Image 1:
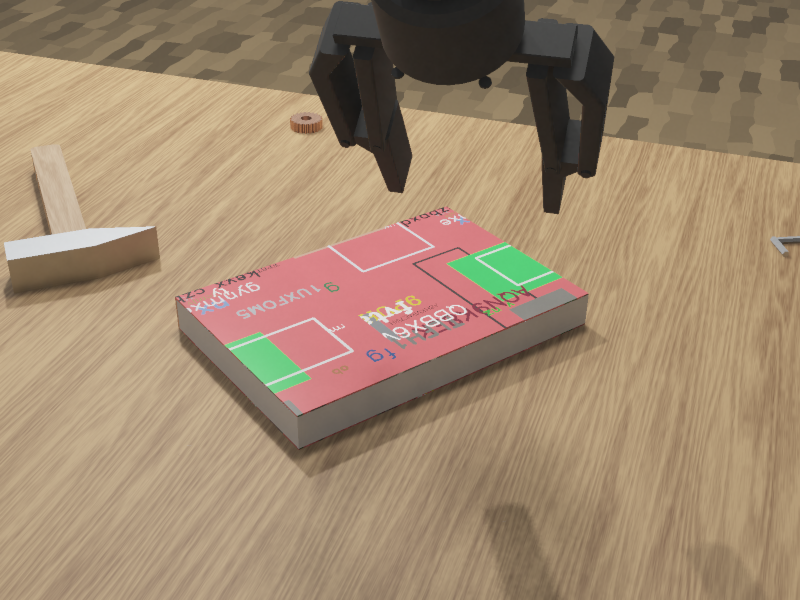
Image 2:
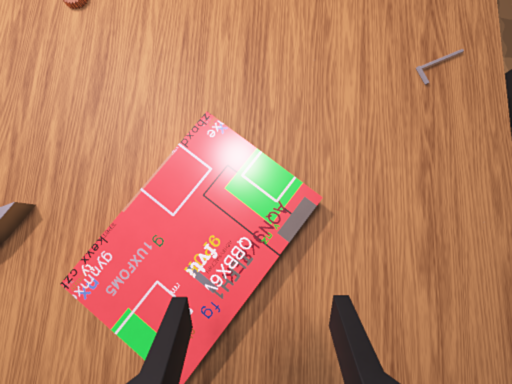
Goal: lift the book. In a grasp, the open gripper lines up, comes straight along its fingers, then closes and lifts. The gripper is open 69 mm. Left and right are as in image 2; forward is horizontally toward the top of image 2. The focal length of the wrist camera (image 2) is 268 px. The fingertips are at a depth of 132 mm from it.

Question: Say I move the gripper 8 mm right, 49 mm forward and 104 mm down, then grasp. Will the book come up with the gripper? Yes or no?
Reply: No
